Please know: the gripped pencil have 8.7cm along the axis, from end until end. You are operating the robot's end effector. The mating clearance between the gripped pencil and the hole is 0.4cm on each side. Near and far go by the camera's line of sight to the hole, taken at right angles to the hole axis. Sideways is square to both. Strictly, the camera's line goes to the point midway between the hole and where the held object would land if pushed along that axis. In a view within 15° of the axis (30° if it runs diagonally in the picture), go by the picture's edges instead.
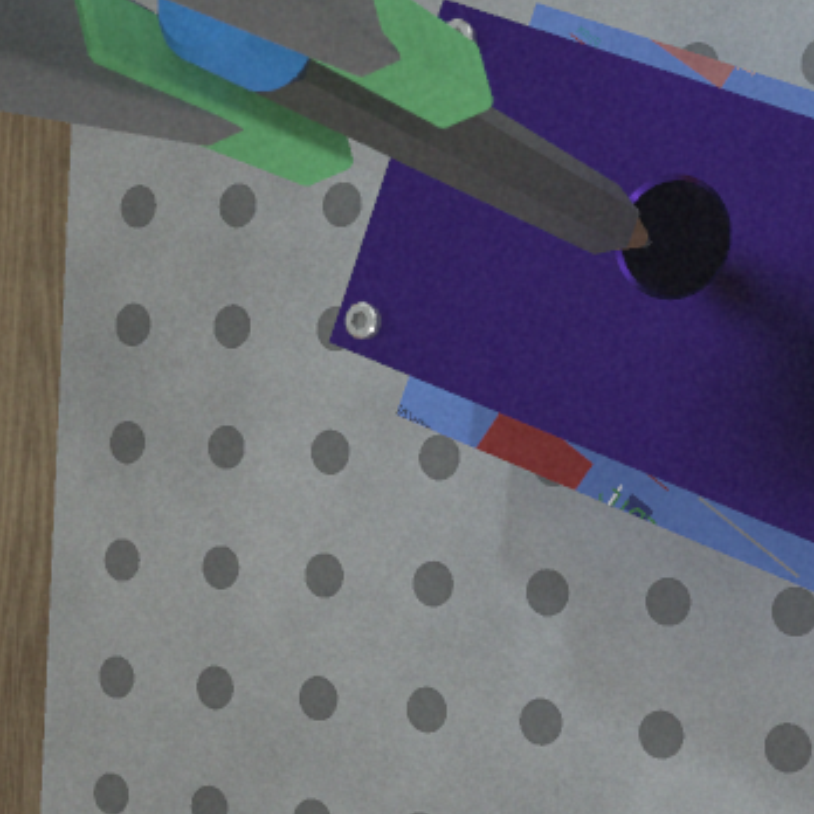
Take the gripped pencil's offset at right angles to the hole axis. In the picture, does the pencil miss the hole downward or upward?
It misses downward in the picture.
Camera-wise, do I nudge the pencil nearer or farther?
farther
